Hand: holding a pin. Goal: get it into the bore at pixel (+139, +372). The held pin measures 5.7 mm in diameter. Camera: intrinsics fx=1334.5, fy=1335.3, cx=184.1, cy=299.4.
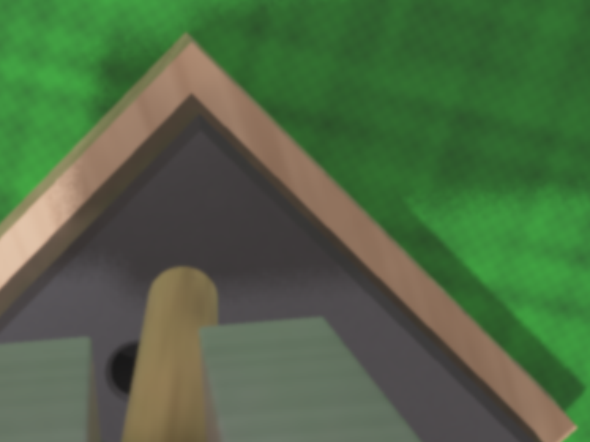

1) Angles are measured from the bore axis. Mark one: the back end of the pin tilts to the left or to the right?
left

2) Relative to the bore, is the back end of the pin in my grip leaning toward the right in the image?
No

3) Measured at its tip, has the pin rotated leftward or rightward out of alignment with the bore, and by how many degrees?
Rightward, 5°

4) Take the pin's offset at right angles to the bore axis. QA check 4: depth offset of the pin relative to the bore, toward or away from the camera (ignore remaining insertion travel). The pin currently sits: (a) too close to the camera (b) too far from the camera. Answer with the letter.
a

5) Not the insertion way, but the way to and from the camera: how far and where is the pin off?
15.8 mm too close to the camera

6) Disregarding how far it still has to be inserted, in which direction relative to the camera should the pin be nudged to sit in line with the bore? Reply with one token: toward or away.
away

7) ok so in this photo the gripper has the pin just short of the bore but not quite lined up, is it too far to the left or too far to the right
too far to the right

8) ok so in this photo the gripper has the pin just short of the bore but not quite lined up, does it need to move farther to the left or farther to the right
farther to the left
